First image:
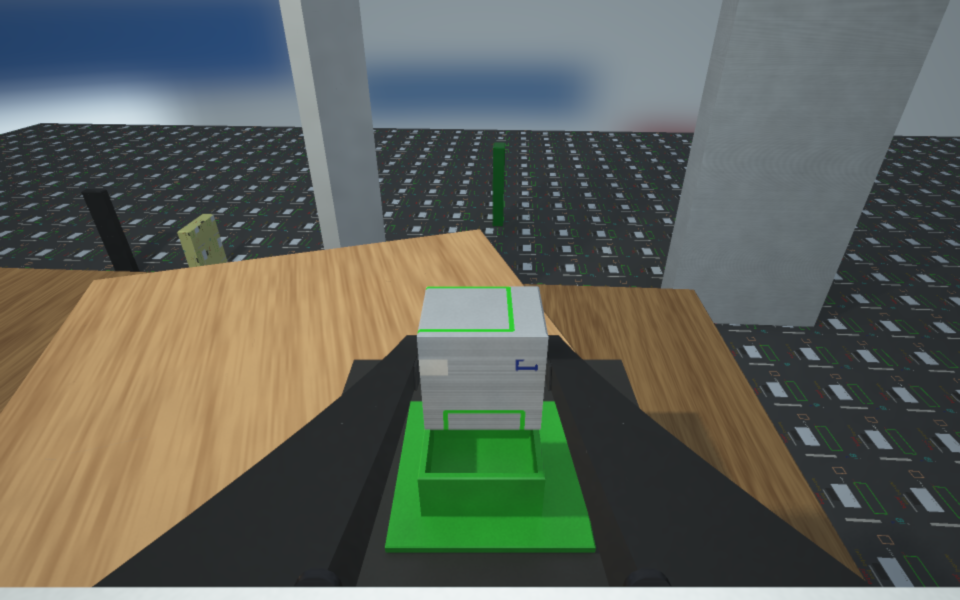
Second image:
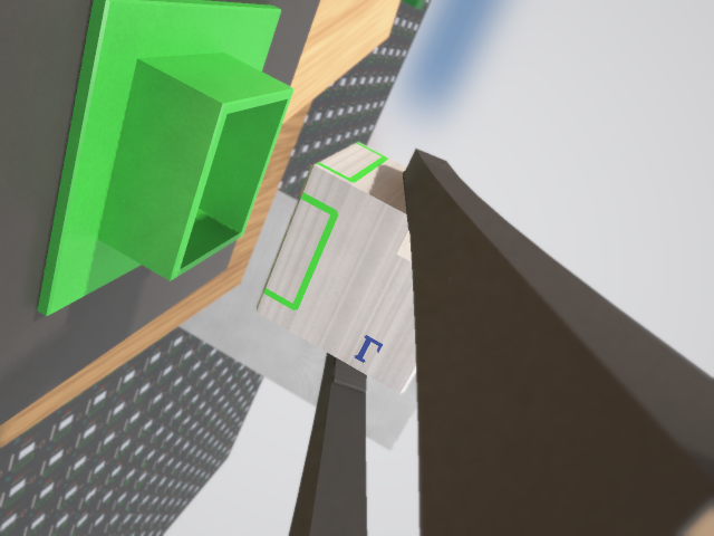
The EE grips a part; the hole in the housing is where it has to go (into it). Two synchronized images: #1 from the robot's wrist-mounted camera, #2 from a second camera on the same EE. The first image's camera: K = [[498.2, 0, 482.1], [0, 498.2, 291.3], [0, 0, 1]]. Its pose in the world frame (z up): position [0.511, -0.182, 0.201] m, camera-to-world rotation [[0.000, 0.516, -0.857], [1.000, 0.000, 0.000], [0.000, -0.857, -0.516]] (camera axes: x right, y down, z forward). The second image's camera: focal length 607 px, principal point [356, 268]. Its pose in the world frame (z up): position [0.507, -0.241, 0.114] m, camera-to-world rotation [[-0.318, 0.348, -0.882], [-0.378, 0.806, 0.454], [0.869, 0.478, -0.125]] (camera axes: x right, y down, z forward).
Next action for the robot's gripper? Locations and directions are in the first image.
It's lined up and straight, so slide it straight in.
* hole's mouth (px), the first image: [481, 440]
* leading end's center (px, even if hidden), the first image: [482, 400]
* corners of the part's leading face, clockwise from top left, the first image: [433, 375], [531, 375], [538, 429], [427, 429]
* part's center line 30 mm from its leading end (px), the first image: [482, 328]
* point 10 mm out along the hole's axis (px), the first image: [481, 420]
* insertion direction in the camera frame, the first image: [0.00, 0.86, 0.52]
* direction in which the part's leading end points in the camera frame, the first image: [0.00, 0.86, 0.52]
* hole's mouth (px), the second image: [235, 182]
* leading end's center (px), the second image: [306, 223]
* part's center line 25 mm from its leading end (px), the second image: [402, 275]
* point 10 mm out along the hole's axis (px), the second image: [272, 202]
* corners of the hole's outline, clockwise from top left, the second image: [227, 113], [288, 98], [241, 232], [179, 269]
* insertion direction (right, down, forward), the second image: [-0.87, -0.48, 0.12]
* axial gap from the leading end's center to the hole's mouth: 19 mm
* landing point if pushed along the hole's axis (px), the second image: [234, 183]
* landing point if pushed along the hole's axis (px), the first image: [482, 440]

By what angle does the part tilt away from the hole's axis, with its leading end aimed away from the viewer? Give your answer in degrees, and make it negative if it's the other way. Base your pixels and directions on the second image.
0
